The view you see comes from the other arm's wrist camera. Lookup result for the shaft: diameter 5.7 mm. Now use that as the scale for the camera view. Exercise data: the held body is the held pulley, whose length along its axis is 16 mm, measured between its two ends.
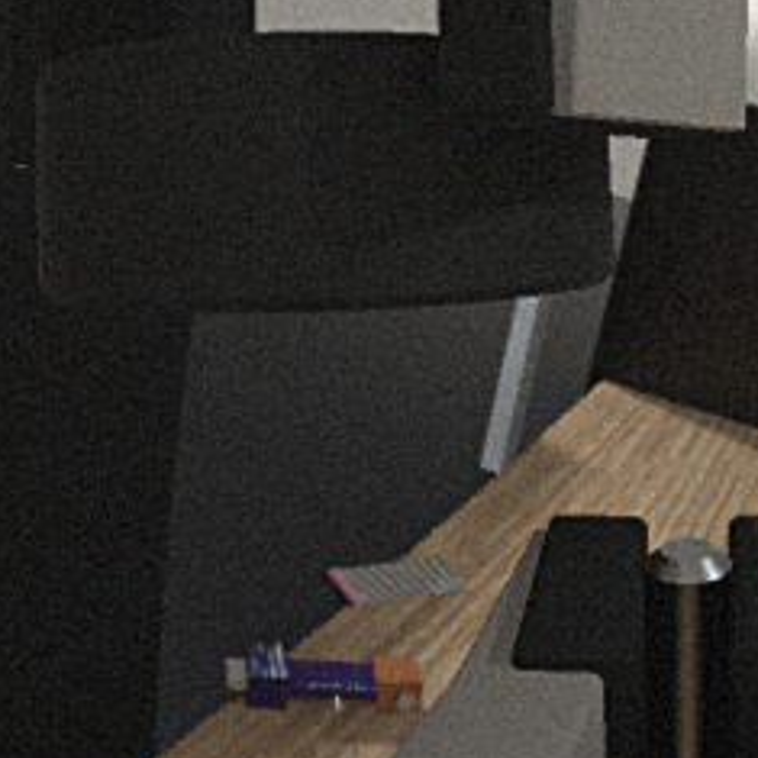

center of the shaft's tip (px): (687, 549)
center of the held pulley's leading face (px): (328, 289)
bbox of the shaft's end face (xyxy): [661, 537, 714, 561]
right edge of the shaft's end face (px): (714, 546)
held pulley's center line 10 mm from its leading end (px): (323, 159)
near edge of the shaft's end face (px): (693, 561)
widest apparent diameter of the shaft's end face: 54 px
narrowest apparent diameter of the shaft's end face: 24 px
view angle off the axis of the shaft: 62°
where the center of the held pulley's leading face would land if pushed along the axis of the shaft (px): (341, 460)
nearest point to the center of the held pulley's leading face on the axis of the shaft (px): (687, 347)
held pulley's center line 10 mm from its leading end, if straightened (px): (322, 160)

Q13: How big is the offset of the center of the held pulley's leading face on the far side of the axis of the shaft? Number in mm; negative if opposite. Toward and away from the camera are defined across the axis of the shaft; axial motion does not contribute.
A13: 17.8

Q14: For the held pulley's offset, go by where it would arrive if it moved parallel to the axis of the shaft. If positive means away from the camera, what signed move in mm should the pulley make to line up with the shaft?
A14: -17.8 mm

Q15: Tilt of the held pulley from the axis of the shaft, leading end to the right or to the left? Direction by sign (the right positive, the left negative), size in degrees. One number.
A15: 1

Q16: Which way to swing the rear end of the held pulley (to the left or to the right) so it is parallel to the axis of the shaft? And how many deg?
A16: 1° right

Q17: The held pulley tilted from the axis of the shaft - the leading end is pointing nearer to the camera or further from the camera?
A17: nearer

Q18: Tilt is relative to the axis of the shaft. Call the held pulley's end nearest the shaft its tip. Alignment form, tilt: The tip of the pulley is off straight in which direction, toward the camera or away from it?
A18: The tip is off straight by 10° toward the camera.
